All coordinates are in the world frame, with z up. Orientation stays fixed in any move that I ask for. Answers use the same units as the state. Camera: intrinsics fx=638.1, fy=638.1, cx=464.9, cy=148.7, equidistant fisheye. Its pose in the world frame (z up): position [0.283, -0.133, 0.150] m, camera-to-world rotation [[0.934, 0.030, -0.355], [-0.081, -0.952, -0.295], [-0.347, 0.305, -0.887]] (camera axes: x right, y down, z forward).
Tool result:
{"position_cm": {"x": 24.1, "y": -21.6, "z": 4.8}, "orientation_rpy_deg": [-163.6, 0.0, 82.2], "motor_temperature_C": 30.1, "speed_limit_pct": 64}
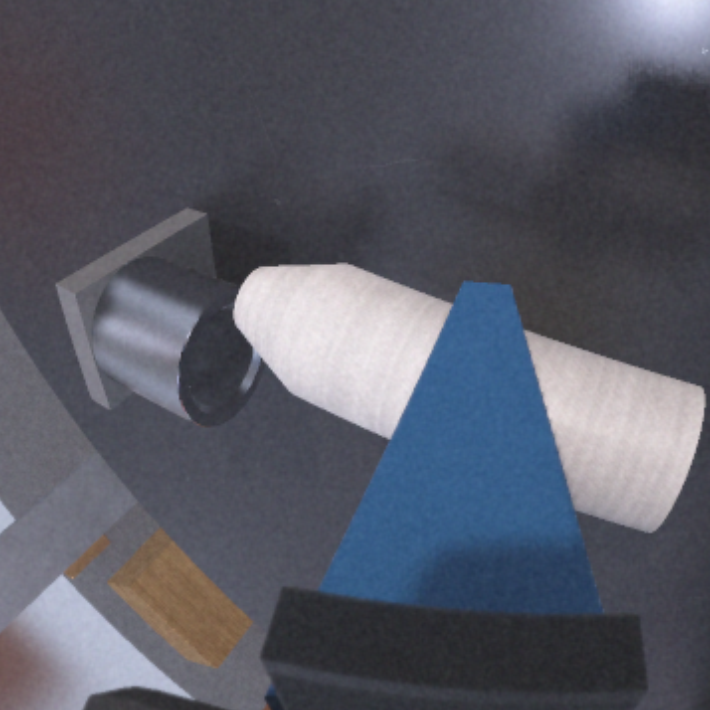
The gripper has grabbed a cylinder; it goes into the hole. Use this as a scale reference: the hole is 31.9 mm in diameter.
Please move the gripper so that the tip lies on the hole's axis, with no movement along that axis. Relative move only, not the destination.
{"x": -0.5, "y": -3.9, "z": -1.5}

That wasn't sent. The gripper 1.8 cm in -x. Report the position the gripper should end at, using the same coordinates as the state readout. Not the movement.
{"x": 22.3, "y": -21.6, "z": 4.8}

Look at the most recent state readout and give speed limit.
64%
